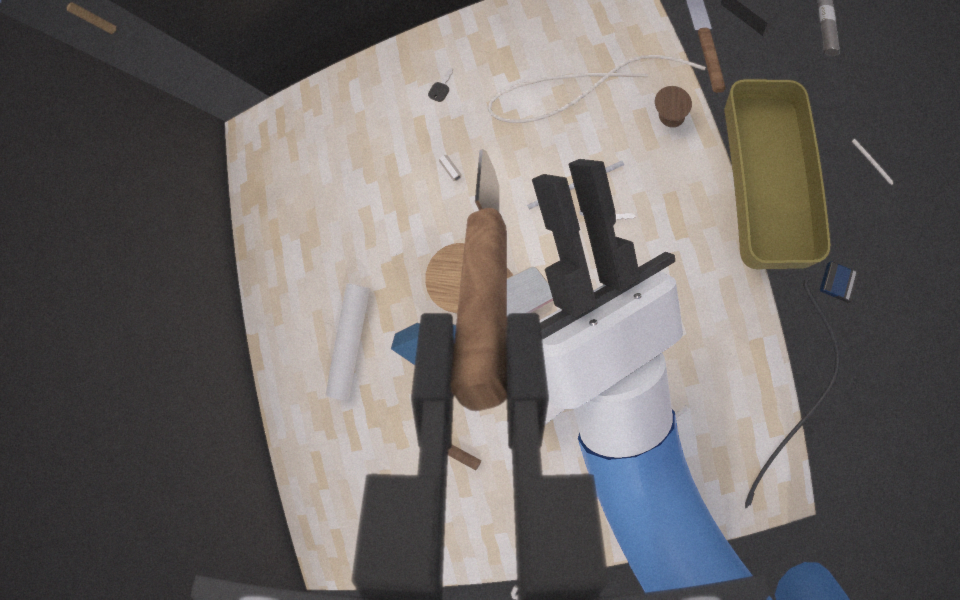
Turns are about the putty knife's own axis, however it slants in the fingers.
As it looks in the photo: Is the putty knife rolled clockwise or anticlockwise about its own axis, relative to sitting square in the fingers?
Anticlockwise

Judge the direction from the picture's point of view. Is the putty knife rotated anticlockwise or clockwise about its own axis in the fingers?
Anticlockwise
